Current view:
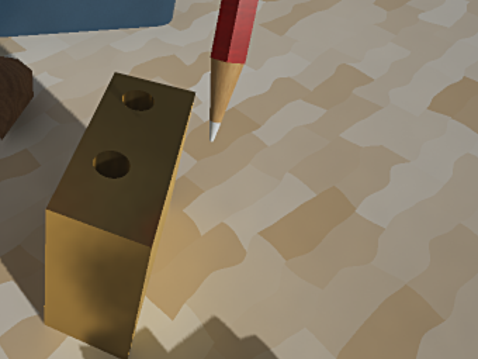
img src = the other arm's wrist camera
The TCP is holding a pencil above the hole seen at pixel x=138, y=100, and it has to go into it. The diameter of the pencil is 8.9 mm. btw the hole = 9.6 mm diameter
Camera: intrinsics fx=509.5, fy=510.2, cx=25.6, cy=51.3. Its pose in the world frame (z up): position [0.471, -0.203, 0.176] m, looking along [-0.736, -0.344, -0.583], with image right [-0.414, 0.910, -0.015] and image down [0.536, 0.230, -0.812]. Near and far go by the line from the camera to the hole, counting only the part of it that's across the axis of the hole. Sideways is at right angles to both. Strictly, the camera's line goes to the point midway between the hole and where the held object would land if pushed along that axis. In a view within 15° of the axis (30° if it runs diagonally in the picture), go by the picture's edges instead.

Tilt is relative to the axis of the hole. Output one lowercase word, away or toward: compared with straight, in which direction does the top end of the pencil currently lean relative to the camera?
away
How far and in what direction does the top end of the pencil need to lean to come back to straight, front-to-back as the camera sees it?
24° toward the camera
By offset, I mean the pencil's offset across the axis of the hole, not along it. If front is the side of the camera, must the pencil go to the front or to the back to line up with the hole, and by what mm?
To the back, 22 mm.
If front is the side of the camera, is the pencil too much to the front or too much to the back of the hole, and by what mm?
Too much to the front, 22 mm.
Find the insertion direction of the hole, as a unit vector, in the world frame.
[0.00, 0.00, -1.00]
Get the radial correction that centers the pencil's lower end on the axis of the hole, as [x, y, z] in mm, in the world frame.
[-20.1, -22.0, 0.0]
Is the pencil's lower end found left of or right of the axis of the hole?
Right
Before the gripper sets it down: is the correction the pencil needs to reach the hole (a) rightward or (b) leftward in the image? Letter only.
b
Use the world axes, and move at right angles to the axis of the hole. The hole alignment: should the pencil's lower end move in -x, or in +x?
-x
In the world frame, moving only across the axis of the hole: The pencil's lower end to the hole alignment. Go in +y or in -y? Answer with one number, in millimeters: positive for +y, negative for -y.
-22
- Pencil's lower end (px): (211, 140)
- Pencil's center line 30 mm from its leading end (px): (235, 20)
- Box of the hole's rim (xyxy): [122, 89, 154, 110]
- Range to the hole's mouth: 15.8 cm
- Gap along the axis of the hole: 11 mm
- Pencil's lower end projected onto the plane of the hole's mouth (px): (203, 170)
